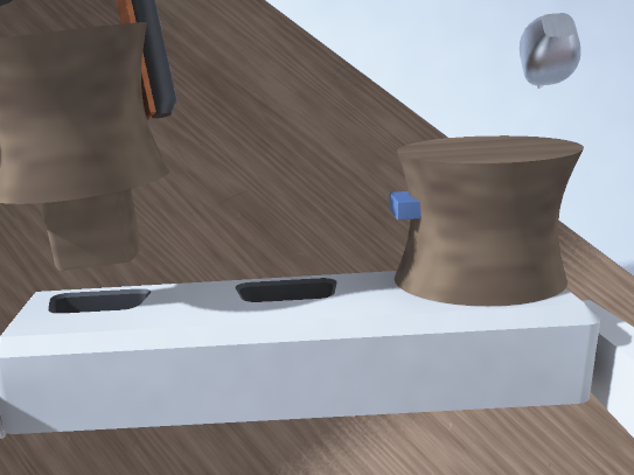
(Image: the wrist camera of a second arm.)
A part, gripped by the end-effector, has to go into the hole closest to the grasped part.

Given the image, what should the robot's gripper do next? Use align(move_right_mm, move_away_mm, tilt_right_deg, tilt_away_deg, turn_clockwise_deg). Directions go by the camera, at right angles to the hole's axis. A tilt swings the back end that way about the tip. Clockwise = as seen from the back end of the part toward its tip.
align(-0.9, 2.9, 3, -1, 4)
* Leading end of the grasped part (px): (96, 260)
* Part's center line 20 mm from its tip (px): (72, 137)
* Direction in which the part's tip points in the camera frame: [0.11, 0.91, 0.40]
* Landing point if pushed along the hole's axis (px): (103, 305)
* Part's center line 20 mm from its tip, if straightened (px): (78, 136)
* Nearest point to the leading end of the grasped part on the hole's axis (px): (90, 256)
